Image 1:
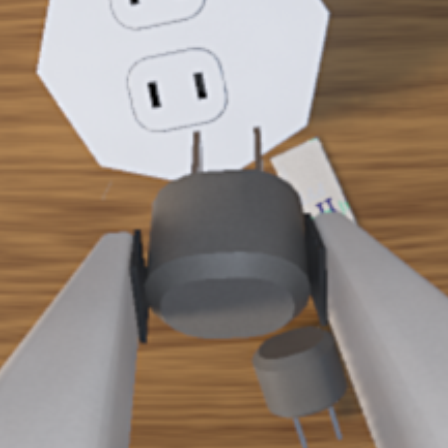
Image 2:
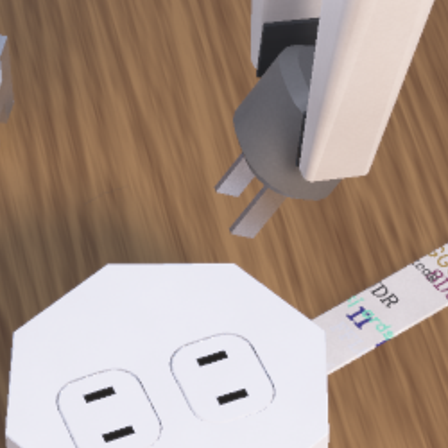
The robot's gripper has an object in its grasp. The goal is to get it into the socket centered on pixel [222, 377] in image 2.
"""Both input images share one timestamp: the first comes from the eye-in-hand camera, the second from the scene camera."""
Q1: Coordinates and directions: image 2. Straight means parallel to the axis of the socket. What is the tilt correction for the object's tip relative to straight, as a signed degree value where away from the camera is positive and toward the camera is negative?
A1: +6°
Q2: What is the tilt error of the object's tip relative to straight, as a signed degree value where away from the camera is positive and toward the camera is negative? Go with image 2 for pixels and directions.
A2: -6°
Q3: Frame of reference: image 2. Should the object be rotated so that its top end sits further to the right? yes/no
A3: no
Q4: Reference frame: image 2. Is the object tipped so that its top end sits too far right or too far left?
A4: right
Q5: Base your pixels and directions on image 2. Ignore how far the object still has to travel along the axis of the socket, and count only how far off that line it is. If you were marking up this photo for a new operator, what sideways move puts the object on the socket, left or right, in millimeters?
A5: Left, 2.9 mm
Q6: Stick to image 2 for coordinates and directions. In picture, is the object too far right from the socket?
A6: Yes
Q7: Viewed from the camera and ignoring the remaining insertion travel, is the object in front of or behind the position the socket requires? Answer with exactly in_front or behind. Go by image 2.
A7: behind
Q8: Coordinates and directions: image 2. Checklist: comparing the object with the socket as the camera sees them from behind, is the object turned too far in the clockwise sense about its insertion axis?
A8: Yes
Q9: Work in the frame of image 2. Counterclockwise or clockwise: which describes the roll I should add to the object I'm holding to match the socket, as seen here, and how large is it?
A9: Counterclockwise, 6°.
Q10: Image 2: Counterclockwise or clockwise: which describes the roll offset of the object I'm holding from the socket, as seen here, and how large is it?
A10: Clockwise, 6°.
